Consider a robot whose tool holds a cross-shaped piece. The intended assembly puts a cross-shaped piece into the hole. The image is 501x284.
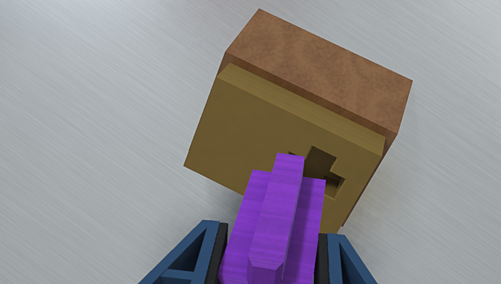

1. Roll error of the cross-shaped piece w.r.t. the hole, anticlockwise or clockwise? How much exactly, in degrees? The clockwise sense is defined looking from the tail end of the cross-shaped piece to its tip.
17° anticlockwise
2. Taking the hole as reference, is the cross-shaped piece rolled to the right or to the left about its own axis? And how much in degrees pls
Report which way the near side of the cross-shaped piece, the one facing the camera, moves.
17° left
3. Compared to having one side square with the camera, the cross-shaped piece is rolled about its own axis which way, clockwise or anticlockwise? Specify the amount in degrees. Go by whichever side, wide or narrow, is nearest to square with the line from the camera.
6° anticlockwise
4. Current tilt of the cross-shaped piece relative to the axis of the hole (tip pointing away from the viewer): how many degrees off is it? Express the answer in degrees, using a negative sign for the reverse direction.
0
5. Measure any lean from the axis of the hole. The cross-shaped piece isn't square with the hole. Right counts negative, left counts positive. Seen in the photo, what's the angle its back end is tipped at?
-6°
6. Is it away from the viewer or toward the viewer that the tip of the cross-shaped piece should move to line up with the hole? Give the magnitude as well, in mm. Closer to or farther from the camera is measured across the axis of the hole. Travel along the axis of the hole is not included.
19.1 mm away
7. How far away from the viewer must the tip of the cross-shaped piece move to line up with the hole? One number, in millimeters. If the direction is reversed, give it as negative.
19.1
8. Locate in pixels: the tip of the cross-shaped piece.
[288, 183]
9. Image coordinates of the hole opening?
[312, 176]
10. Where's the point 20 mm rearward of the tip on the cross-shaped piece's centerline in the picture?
[275, 241]
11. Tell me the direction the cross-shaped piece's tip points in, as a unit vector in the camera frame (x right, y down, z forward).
[0.18, -0.48, 0.86]
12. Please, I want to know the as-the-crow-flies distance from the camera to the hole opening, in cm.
16.9 cm
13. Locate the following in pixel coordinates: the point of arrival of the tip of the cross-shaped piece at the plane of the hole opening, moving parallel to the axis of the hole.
[320, 114]
